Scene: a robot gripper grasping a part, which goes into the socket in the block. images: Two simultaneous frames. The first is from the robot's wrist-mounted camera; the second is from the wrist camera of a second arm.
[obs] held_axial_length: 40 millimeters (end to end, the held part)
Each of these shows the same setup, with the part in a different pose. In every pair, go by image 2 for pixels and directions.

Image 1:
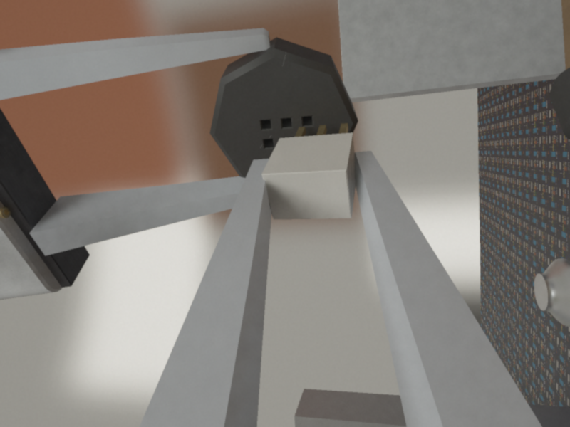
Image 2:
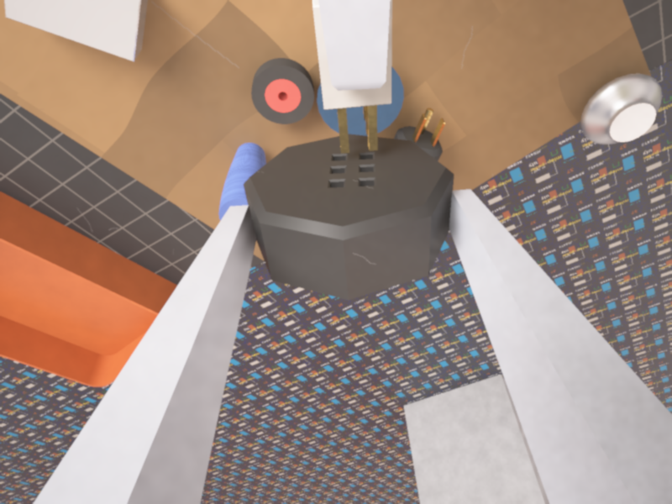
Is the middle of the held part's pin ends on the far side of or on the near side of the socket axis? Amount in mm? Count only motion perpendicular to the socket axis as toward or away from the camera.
13.9 mm to the far side

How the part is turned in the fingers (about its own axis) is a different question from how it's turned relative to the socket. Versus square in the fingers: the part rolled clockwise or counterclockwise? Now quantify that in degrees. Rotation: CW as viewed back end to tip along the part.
5 degrees counterclockwise

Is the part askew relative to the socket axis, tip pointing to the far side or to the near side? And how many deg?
11 degrees to the far side

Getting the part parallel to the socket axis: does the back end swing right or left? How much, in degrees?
0 degrees

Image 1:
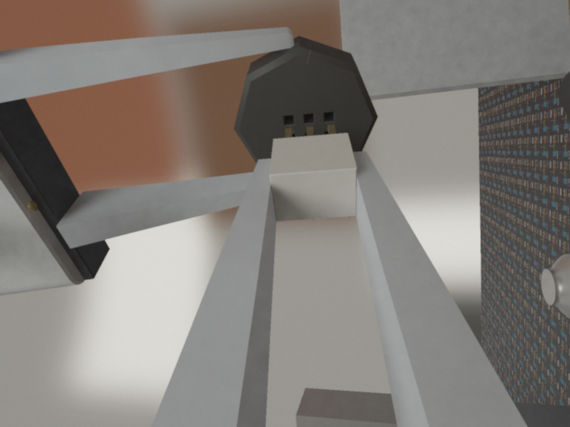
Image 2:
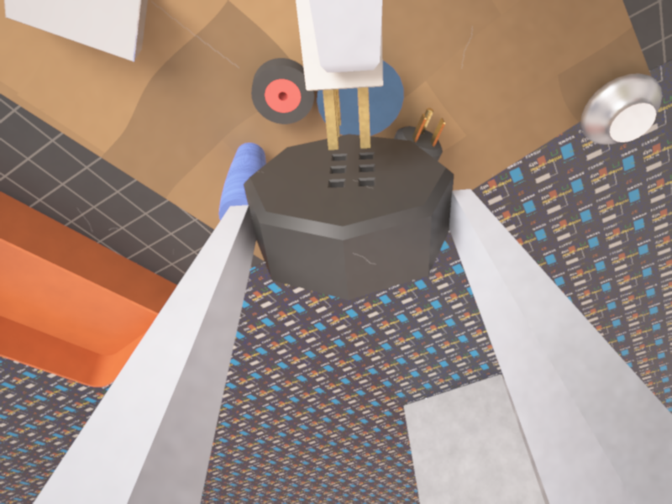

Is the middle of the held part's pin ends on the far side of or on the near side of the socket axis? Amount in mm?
0.0 mm

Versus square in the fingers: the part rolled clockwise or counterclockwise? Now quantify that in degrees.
0 degrees

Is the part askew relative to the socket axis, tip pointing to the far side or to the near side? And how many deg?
0 degrees

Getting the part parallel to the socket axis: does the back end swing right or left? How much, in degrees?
0 degrees

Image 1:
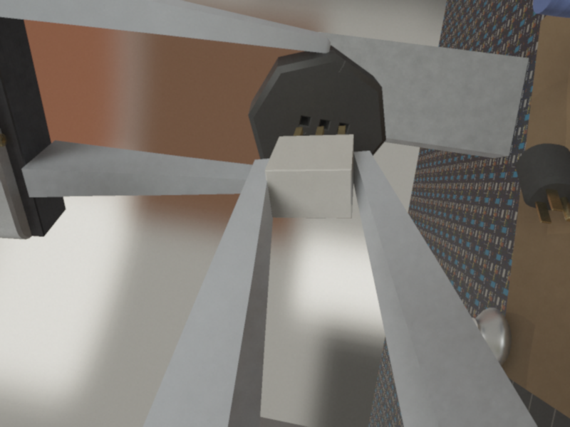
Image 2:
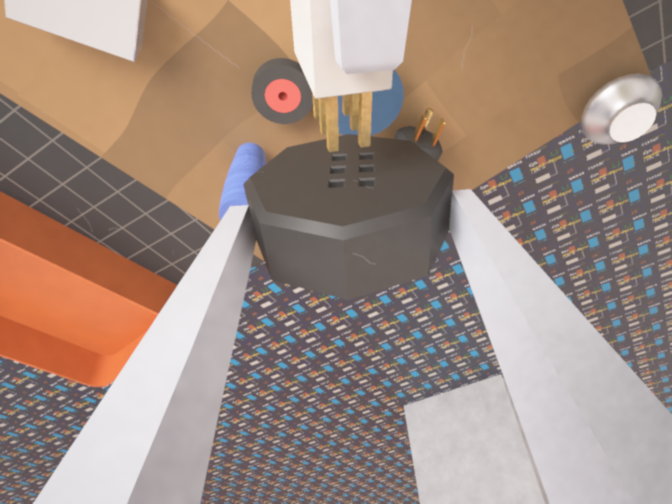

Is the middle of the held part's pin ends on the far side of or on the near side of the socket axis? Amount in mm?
1.7 mm to the near side

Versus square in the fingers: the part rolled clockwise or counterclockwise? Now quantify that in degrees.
0 degrees

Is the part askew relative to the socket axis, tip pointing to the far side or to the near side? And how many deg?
9 degrees to the far side

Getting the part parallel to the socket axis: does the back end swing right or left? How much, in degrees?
3 degrees left

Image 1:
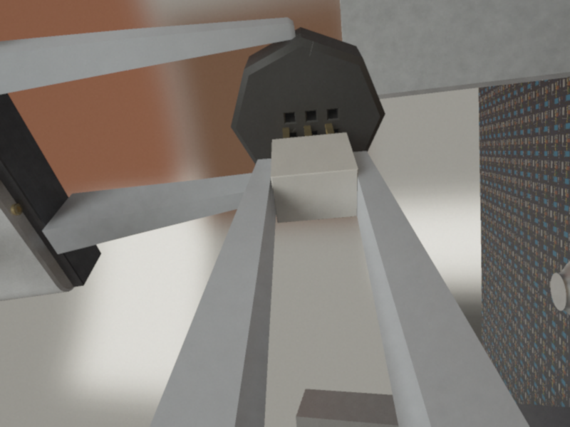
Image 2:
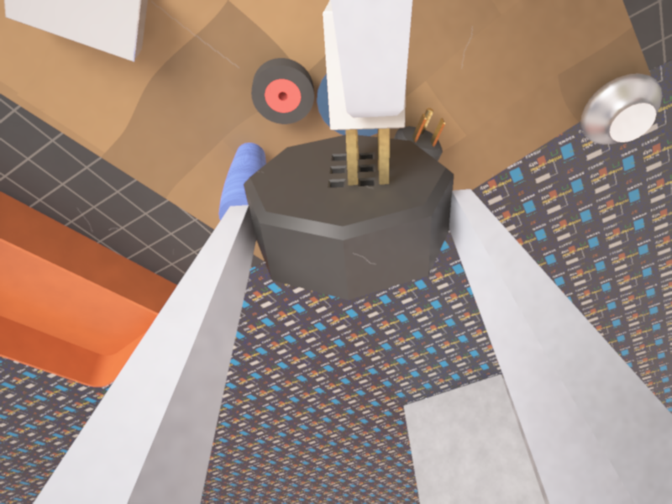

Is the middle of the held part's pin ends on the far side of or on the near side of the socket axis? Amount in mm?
2.0 mm to the near side

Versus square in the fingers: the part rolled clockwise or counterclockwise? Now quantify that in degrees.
0 degrees

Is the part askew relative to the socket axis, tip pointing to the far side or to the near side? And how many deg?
2 degrees to the near side

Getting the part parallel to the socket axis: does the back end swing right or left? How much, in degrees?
1 degree left

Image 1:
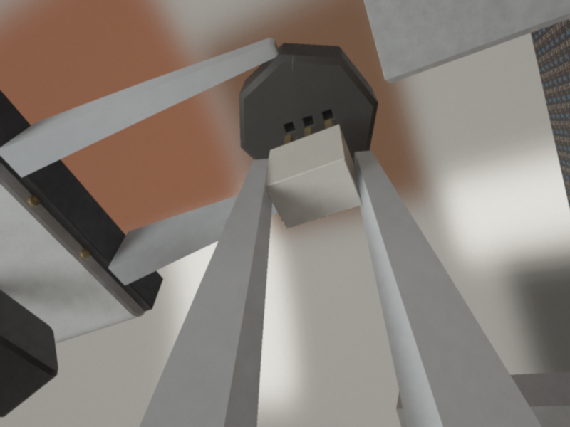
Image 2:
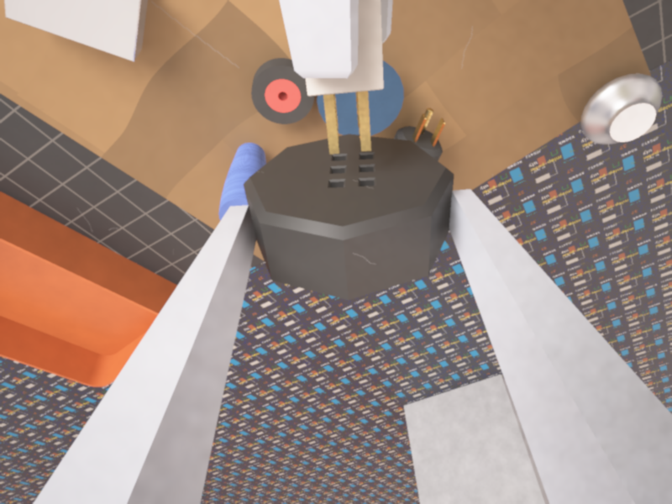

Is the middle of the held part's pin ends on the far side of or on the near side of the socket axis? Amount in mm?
0.2 mm to the far side

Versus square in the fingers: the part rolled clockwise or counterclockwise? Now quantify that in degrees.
18 degrees counterclockwise

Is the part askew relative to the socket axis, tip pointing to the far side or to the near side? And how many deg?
0 degrees

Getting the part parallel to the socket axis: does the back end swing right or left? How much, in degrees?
1 degree right
